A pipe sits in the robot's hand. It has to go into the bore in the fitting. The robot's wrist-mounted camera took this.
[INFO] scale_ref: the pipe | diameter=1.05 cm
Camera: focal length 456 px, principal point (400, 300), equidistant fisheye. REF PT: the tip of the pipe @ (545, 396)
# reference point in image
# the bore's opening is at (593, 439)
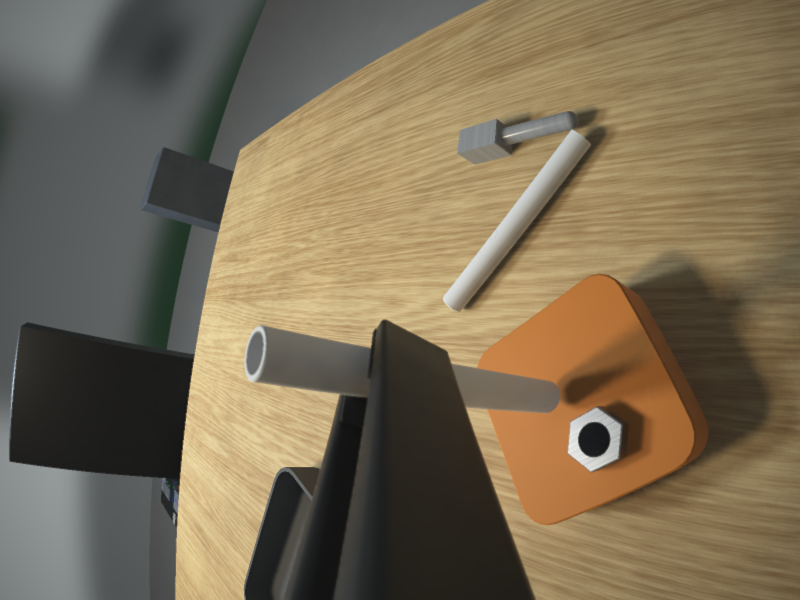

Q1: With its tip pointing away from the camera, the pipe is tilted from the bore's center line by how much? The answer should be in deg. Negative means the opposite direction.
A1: -3

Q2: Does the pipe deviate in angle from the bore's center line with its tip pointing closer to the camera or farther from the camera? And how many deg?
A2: 3 deg closer

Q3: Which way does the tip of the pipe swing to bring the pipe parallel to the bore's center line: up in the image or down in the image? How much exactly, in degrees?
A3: 2 deg up

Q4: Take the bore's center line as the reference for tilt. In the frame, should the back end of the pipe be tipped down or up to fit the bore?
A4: down

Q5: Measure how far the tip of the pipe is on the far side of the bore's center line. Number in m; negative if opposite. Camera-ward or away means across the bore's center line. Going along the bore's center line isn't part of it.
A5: 0.017

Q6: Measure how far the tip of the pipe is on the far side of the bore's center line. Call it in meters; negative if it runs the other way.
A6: 0.017

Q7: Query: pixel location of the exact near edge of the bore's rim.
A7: (610, 439)

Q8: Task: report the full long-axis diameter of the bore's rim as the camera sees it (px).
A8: 36

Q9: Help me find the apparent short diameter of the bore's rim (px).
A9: 32

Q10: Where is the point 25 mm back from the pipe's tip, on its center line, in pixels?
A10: (498, 391)

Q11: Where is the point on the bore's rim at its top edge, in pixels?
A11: (594, 421)

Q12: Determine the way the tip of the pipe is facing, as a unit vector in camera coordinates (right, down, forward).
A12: [0.76, 0.22, 0.61]

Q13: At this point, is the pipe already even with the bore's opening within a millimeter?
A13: yes

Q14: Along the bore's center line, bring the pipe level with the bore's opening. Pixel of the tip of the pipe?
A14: (546, 396)
